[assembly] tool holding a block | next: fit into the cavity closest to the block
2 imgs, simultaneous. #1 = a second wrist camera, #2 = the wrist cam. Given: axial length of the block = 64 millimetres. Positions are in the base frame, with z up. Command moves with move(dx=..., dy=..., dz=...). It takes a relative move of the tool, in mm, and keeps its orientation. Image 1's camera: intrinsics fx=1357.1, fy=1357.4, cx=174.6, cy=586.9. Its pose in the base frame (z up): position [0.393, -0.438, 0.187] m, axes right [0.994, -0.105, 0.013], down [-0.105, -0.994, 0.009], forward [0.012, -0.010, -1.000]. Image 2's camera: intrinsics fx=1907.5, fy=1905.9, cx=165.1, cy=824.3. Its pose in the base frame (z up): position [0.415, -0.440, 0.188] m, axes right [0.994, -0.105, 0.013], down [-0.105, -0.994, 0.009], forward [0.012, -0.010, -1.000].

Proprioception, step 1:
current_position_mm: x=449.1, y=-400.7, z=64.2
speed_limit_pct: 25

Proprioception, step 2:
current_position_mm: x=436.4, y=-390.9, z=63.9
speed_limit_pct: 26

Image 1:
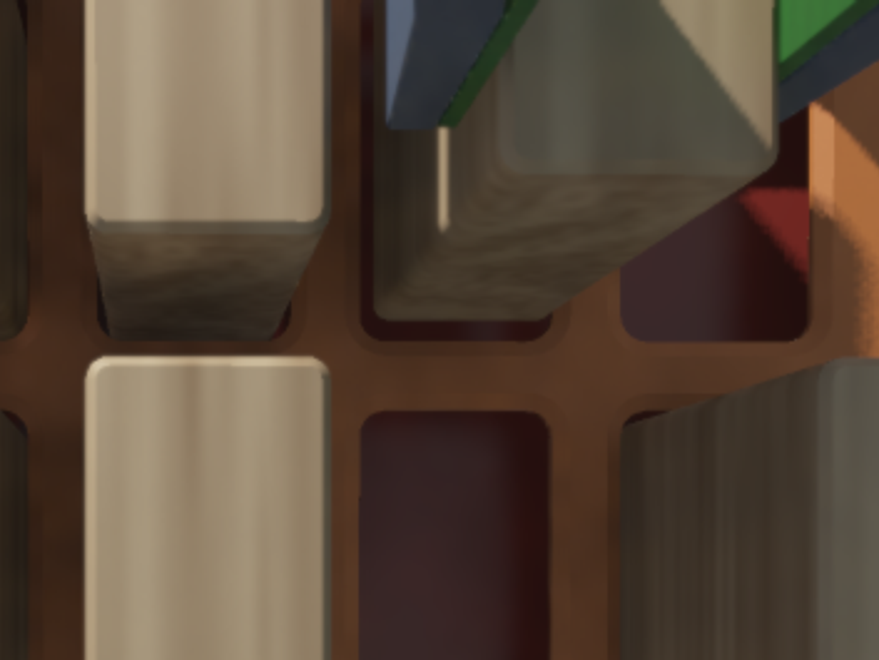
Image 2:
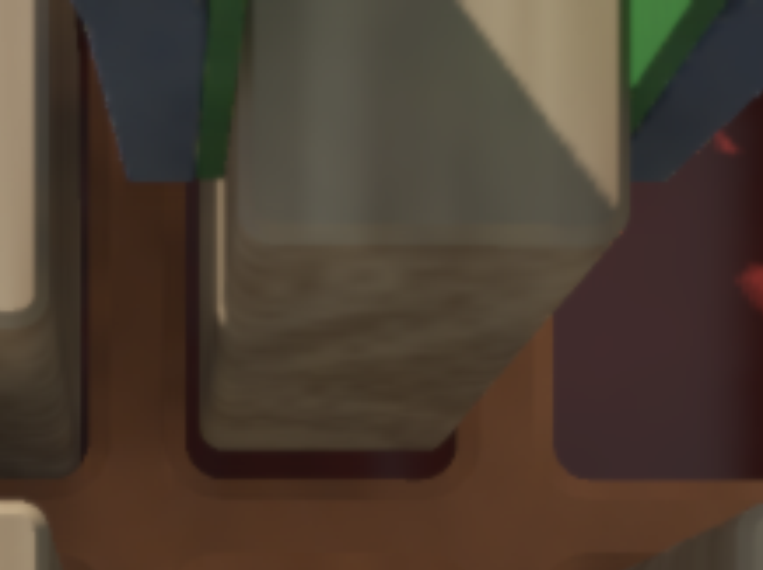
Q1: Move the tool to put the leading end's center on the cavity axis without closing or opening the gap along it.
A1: move(dx=-0.1, dy=-0.9, dz=0.0)

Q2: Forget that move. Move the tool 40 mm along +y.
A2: move(dx=0.0, dy=40.0, dz=0.0)
